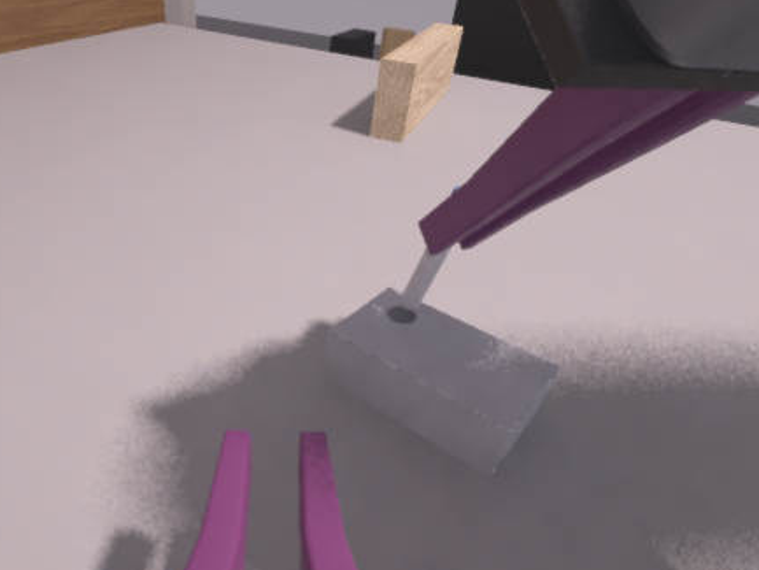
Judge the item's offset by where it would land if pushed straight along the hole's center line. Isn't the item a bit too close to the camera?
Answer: No

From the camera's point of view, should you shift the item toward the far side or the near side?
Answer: The near side

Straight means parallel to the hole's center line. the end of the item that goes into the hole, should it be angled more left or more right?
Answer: right

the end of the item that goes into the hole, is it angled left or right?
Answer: left

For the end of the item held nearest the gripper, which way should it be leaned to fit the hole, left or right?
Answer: left

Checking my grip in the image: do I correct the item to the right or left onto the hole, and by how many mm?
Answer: Left, 1.2 mm

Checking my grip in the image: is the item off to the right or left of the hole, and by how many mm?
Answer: Right, 1.2 mm

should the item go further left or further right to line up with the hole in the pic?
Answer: further left
